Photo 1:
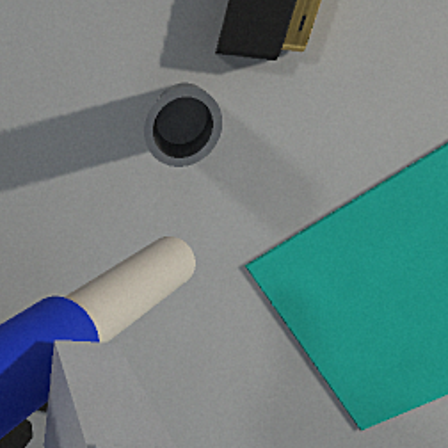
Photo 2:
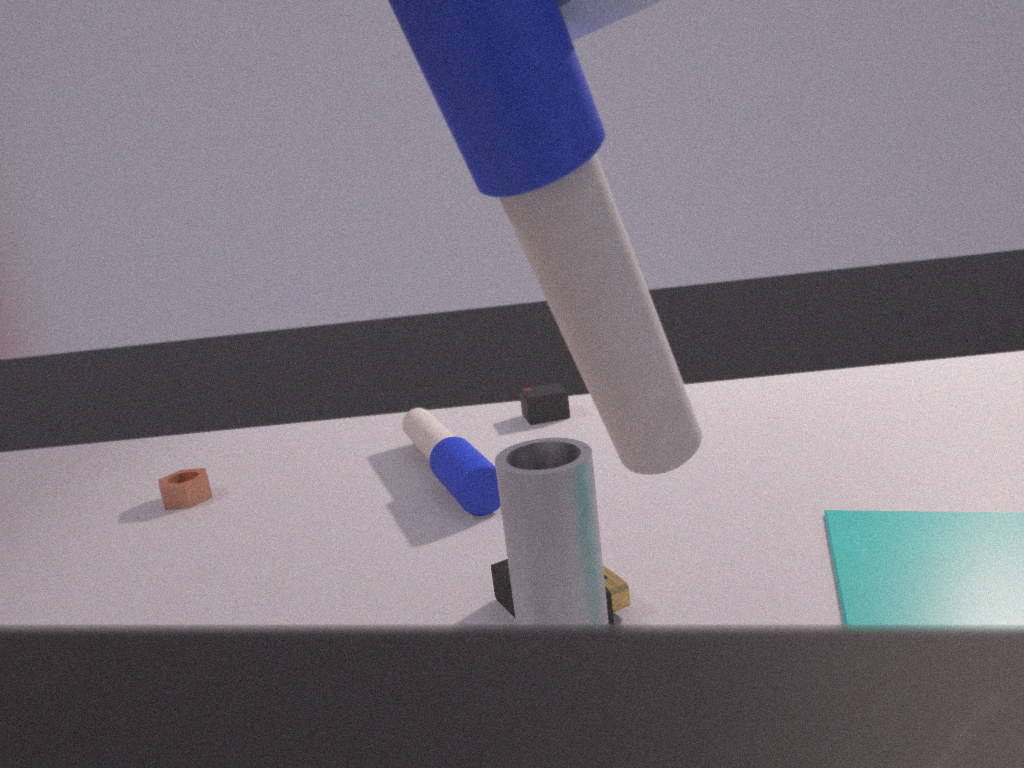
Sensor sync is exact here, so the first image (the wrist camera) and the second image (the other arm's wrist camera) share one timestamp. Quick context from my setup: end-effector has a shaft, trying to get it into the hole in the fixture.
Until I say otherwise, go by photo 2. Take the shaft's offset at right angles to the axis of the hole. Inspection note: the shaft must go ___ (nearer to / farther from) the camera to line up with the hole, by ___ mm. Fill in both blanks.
Farther from, 26.7 mm
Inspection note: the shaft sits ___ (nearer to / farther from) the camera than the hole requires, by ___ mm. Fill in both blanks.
Nearer to, 26.7 mm
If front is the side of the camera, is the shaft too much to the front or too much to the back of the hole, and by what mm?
Too much to the front, 26.7 mm.
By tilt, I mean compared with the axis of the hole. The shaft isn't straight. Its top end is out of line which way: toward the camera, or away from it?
toward
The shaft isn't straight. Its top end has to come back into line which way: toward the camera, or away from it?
away
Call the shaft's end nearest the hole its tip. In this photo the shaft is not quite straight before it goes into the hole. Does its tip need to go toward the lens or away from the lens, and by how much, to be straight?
Toward the lens, 19°
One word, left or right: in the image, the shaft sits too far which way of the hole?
right
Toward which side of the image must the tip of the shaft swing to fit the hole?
Left
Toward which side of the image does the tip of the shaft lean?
Right
